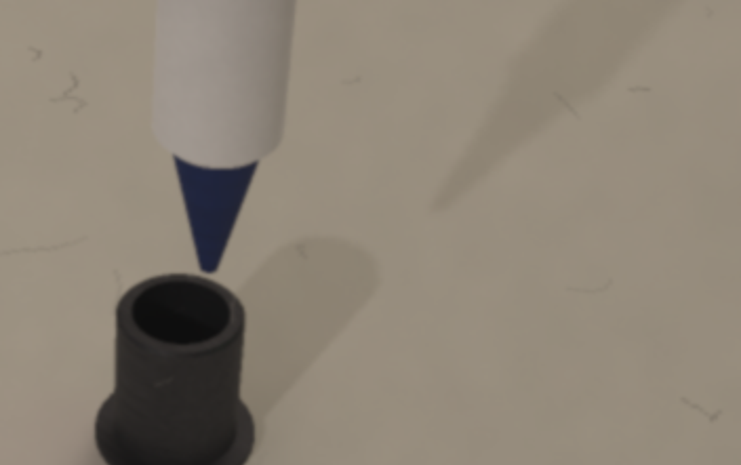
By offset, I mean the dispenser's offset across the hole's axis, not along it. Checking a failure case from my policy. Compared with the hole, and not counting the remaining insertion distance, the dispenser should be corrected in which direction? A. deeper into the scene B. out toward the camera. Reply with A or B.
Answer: A
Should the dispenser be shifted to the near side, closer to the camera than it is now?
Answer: No
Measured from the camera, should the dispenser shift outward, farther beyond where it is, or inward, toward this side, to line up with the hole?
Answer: Outward
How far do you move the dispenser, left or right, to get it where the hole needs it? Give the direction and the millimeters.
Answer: 3 mm left
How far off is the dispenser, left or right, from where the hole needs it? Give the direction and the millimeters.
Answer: 3 mm right
